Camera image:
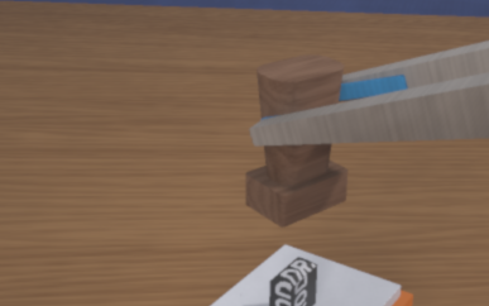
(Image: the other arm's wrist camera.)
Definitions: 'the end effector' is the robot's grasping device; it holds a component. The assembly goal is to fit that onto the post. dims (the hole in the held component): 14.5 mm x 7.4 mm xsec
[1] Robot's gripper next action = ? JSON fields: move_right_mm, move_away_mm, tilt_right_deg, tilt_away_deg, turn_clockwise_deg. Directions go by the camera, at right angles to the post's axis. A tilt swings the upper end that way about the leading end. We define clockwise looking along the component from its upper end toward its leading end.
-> {"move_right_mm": 0.0, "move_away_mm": 0.0, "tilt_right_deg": 0, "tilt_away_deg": 0, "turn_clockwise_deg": -17}

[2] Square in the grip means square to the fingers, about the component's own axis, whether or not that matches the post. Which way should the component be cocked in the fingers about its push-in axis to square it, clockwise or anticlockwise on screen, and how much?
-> anticlockwise, 23°

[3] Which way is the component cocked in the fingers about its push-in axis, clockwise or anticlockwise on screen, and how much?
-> clockwise, 23°

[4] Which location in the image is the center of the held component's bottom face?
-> (296, 202)

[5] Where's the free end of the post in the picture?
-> (294, 267)

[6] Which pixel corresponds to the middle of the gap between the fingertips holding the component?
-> (284, 111)

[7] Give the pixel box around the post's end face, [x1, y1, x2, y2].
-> [278, 256, 309, 278]

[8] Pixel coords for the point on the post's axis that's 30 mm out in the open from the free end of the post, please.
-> (297, 174)

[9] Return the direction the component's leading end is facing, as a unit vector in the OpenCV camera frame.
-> [-0.08, 0.93, 0.36]

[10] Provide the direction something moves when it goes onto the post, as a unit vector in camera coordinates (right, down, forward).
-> [-0.08, 0.93, 0.36]

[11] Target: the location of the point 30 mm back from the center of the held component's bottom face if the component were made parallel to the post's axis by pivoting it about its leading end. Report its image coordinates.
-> (300, 102)

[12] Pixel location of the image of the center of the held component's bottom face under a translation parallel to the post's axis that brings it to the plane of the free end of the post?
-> (294, 267)

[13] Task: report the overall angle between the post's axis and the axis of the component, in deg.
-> 0°
